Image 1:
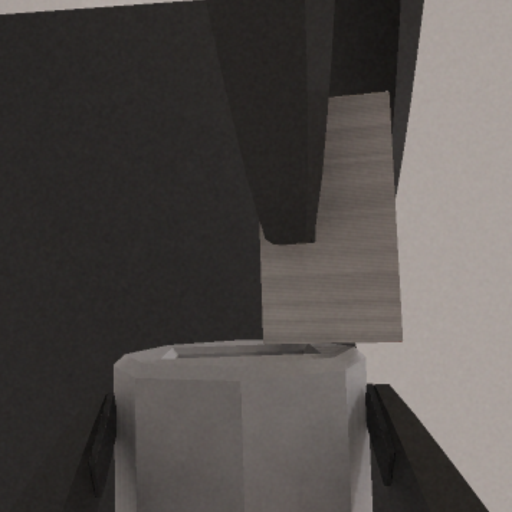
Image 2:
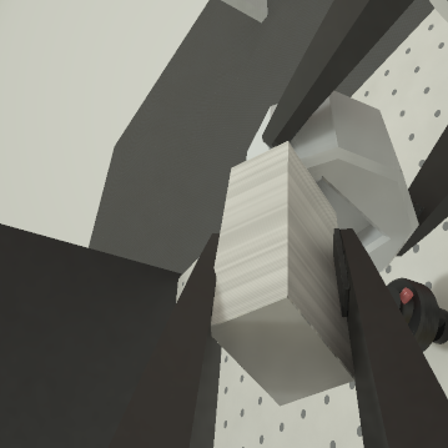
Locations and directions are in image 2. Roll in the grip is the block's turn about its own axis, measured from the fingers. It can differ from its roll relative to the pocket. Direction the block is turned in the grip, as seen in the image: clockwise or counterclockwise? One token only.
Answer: counterclockwise
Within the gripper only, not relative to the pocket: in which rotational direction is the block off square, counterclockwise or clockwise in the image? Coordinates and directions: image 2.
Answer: Counterclockwise
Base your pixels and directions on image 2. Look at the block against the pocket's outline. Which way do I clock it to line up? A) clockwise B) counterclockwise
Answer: B
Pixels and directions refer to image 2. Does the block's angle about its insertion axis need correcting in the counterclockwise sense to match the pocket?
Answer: Yes.
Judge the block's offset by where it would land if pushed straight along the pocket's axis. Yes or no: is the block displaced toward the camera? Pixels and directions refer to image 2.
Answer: Yes
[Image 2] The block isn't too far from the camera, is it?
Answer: No, it isn't.
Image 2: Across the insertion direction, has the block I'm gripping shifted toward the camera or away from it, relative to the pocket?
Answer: It has shifted toward the camera.
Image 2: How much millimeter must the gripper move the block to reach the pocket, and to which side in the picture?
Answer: 11.6 mm to the right
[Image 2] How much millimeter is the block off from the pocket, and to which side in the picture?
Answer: 11.6 mm to the left
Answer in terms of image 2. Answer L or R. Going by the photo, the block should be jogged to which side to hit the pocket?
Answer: R
